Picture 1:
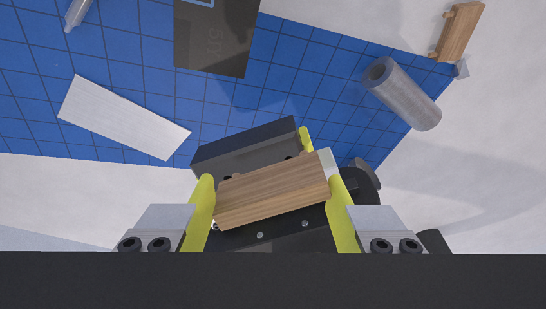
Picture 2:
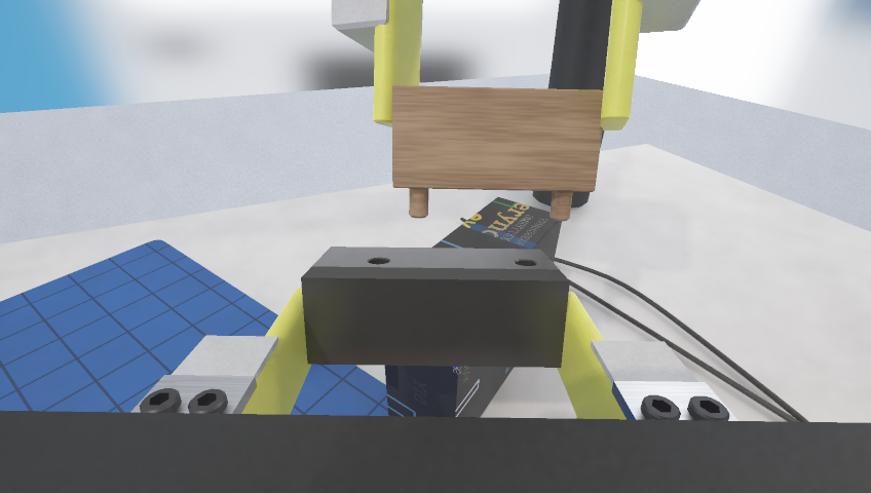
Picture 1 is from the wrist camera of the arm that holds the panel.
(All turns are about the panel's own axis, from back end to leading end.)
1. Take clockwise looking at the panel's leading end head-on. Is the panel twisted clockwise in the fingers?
yes
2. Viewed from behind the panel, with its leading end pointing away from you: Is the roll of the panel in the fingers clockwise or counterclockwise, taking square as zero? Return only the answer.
counterclockwise
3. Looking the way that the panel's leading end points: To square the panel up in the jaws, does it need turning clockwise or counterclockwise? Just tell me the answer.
clockwise
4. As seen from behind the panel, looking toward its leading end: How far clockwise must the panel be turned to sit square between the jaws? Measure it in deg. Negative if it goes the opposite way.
21
